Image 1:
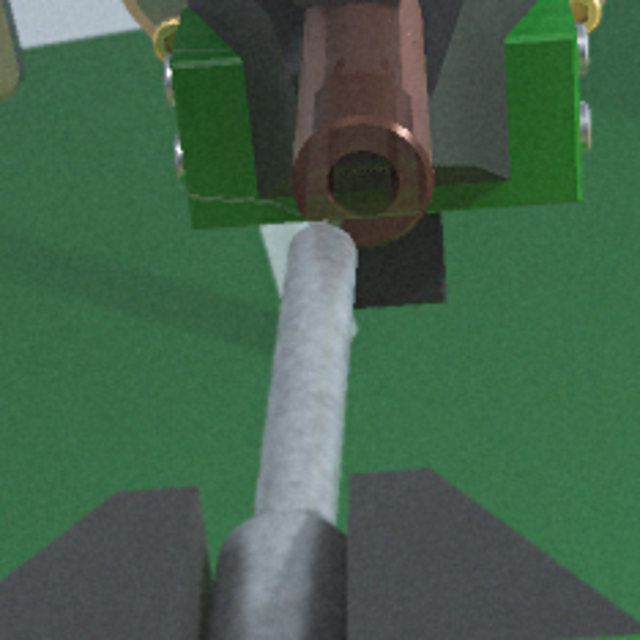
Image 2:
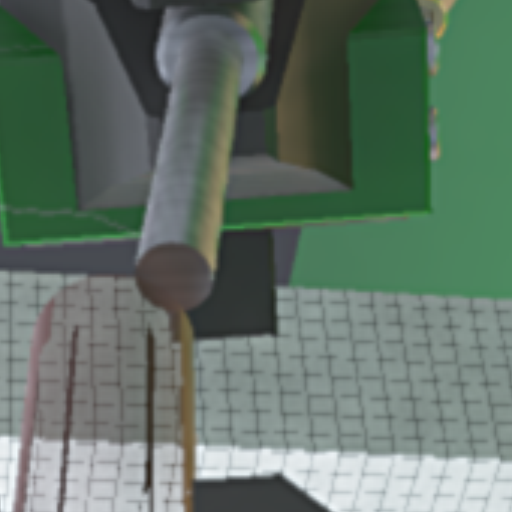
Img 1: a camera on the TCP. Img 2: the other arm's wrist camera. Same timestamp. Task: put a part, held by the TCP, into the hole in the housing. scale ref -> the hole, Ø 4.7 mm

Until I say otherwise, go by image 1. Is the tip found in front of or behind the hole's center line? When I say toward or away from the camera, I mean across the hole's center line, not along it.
behind

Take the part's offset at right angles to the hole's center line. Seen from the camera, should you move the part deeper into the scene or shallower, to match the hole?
Shallower

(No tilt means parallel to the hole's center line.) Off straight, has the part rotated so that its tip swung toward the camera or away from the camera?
Toward the camera

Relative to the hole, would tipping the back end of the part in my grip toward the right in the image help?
Yes
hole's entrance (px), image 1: [362, 185]
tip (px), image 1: [322, 254]
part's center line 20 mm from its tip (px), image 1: [304, 430]
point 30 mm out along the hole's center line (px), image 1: [361, 410]
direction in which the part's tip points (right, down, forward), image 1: [0.02, -0.60, 0.80]
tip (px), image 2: [173, 277]
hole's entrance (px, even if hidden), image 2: [113, 344]
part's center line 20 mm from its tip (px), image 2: [198, 132]
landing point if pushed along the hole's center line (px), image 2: [173, 294]
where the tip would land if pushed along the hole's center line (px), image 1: [323, 240]

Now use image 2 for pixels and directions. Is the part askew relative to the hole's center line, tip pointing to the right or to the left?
left

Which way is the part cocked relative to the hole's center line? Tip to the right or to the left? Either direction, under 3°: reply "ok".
left
